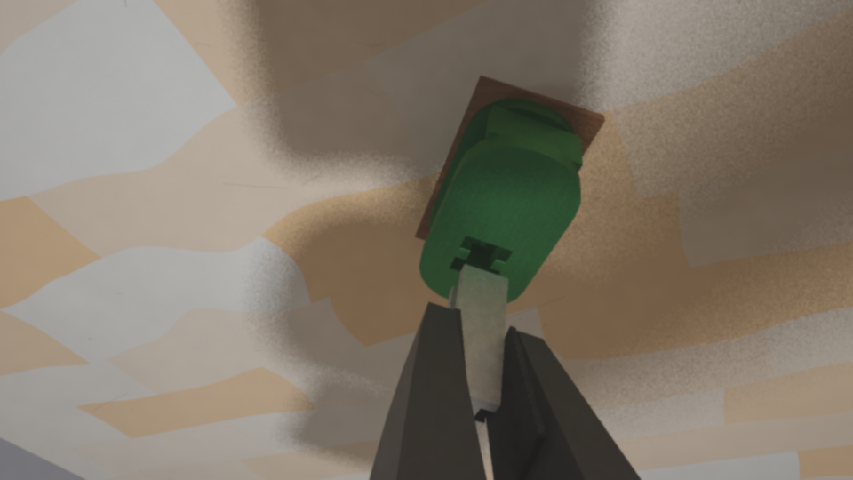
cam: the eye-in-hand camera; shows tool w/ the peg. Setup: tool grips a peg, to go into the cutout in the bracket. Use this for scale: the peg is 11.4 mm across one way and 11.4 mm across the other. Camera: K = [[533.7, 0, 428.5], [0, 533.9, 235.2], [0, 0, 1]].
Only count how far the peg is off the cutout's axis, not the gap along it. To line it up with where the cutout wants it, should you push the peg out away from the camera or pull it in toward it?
Push out
